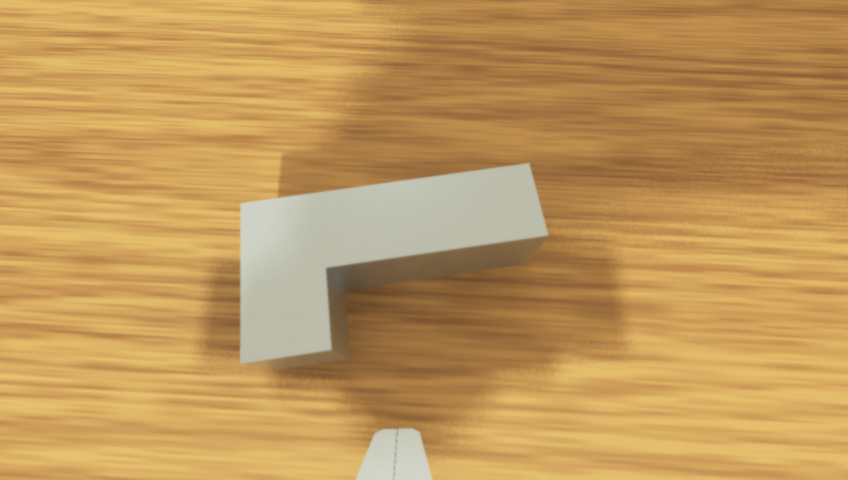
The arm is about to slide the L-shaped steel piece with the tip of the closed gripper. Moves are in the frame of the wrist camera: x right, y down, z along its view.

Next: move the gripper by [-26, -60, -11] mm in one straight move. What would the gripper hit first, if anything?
The L-shaped steel piece

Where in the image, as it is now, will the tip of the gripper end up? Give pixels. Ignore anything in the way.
[293, 217]
